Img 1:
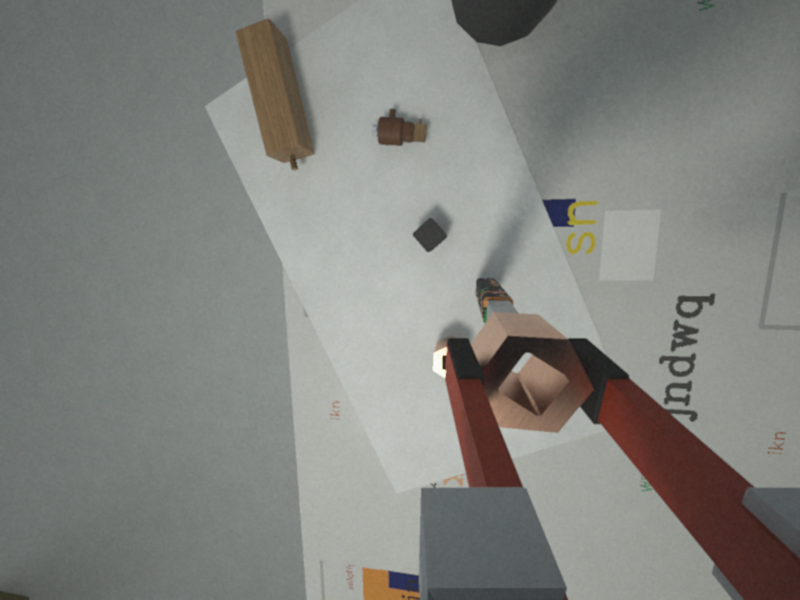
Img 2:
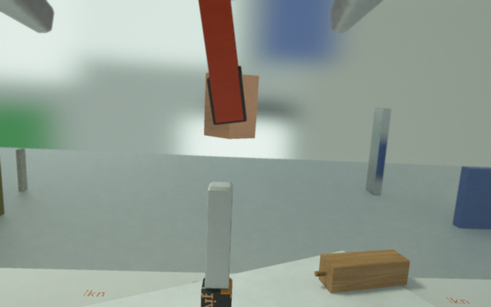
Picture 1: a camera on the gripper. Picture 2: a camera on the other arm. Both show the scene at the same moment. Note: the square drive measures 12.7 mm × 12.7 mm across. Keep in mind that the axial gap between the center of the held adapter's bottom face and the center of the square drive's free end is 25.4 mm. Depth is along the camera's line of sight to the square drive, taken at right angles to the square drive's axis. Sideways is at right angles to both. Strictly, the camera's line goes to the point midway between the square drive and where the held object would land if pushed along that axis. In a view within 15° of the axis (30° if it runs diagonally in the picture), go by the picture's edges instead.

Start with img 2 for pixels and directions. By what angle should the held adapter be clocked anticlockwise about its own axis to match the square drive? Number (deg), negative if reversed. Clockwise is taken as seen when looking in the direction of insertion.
31

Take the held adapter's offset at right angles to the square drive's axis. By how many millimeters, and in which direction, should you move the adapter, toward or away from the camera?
3.8 mm toward the camera

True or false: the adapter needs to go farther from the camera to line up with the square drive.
False

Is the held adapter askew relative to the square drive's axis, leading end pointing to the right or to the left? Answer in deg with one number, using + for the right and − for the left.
0

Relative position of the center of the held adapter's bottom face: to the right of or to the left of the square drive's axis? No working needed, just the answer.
Right

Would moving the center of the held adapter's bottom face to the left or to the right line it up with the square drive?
Left
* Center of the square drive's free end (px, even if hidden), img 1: [512, 338]
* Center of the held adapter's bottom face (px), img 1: [512, 349]
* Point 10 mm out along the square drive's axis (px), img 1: [516, 346]
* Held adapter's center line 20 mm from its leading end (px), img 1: [524, 370]
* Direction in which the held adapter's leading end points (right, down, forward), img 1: [0.14, -0.17, 0.98]
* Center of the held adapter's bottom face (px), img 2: [230, 135]
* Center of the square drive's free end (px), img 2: [221, 184]
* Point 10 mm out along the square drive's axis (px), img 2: [221, 165]
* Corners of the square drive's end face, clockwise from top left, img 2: [211, 181], [231, 182], [231, 187], [210, 186]
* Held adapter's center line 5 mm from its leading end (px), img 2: [230, 125]
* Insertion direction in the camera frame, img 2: [-0.05, 0.98, 0.17]
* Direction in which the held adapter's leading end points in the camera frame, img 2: [-0.06, 0.98, 0.20]
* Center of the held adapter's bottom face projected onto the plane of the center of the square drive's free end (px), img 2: [228, 182]
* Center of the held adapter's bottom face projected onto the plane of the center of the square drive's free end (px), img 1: [503, 330]
